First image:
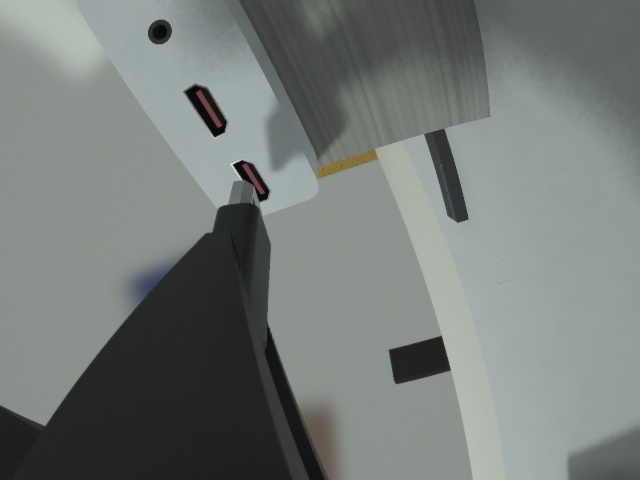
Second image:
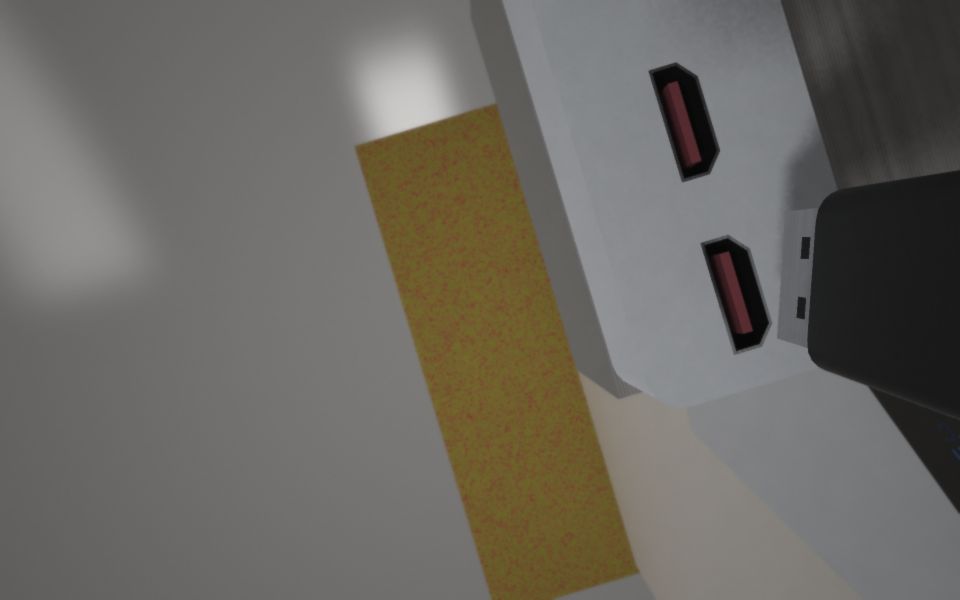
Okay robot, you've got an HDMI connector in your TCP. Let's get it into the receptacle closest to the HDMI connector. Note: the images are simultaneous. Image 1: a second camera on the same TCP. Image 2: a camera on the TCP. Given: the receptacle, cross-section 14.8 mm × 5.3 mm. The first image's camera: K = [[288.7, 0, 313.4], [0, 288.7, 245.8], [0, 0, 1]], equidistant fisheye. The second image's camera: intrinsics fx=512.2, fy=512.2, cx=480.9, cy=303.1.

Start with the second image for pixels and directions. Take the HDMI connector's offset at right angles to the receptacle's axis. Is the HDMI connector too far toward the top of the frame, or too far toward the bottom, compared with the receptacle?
Too far toward the top

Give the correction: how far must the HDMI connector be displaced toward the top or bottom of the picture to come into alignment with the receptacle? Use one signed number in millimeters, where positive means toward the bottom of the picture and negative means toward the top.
+1.5 mm

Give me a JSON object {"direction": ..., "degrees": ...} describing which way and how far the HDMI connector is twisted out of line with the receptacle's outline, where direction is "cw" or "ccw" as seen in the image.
{"direction": "cw", "degrees": 17}

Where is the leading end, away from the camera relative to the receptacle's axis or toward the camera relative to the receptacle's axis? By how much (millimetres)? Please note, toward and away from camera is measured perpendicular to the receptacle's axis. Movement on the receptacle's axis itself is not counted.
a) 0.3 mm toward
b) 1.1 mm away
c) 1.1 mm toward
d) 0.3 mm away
b

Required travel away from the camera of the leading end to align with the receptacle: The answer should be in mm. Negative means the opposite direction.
-1.1

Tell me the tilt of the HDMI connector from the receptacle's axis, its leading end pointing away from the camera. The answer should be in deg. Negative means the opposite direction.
1

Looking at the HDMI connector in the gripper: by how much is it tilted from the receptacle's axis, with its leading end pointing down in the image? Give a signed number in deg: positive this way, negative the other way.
-6
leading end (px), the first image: (249, 200)
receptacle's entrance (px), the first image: (253, 181)
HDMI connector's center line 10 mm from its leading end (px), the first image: (245, 231)
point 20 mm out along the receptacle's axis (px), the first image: (242, 229)
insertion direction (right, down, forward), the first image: [-0.04, -0.72, 0.69]
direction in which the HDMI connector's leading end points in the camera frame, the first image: [-0.04, -0.80, 0.60]
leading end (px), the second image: (800, 275)
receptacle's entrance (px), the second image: (739, 292)
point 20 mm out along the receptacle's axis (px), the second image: (845, 287)
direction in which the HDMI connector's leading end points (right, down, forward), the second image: [0.01, -0.11, 0.99]
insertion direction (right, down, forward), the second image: [0.00, 0.00, 1.00]
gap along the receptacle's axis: 11.5 mm
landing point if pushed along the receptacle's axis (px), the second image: (746, 280)
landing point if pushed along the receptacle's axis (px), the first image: (255, 175)
